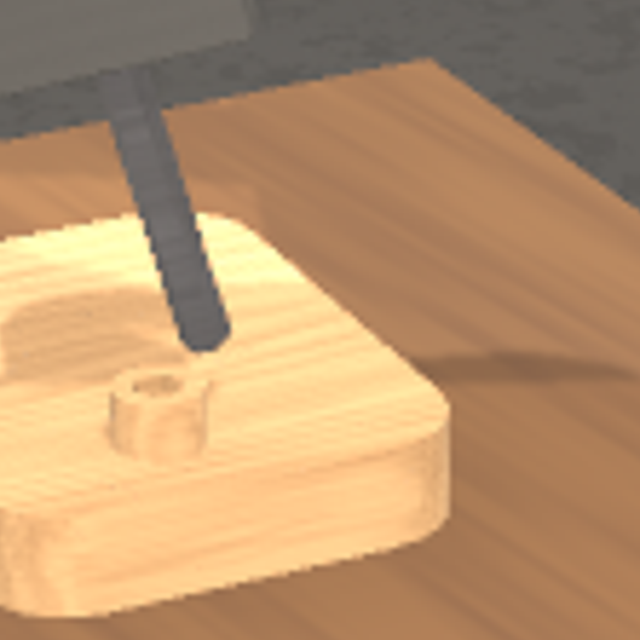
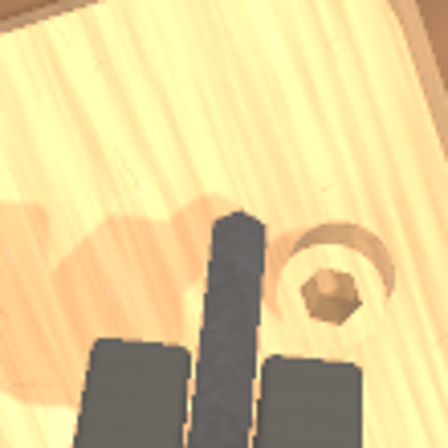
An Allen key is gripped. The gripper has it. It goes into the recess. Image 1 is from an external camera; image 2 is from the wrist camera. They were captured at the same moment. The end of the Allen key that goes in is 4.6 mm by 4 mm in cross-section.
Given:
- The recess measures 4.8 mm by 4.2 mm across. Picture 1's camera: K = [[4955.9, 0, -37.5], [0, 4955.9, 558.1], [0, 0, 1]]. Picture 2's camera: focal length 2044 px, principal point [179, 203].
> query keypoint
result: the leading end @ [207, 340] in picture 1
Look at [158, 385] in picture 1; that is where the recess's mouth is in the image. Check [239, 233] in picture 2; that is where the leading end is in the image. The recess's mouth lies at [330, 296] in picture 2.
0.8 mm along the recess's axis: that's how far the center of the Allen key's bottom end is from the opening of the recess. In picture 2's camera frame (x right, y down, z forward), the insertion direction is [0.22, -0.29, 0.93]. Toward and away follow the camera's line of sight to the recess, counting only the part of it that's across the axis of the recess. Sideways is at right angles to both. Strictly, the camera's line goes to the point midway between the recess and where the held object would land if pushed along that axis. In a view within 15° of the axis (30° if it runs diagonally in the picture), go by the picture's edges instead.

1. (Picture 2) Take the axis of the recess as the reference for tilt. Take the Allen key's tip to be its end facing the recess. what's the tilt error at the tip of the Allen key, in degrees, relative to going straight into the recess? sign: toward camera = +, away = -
+10°
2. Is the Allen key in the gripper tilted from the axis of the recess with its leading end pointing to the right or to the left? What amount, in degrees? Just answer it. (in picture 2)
13° left
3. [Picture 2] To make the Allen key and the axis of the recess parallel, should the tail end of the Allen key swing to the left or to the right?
left
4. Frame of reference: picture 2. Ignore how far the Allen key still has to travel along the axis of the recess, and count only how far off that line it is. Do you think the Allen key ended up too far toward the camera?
Yes
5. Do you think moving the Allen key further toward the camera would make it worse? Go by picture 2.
Yes
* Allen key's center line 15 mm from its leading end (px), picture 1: [160, 196]
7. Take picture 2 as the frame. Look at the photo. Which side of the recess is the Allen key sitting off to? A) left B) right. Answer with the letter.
A
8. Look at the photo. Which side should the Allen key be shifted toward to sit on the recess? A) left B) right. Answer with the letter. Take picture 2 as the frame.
B
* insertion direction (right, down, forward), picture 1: [0.05, 0.89, 0.45]
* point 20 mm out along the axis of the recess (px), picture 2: [284, 399]
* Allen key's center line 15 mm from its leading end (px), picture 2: [227, 353]
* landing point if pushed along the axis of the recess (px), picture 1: [208, 349]
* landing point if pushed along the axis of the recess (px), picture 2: [241, 230]
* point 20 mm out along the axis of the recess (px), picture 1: [150, 165]
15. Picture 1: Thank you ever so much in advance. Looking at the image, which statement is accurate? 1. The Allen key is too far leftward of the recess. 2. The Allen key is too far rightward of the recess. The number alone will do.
2
